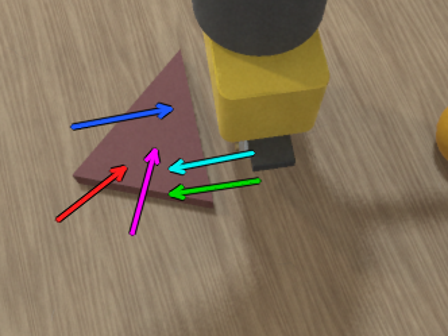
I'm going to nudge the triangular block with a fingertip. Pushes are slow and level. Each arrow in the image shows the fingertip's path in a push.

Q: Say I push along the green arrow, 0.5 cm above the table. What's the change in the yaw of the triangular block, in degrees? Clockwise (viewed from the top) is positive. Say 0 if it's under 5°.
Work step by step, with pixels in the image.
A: The push goes from (258, 180) to (171, 193).
In the image, it goes mostly left.
The center of mass is at (157, 143).
The push's line passes below the center of mass.
Pushing left, below the center of mass, turns it clockwise.
Answer: 31
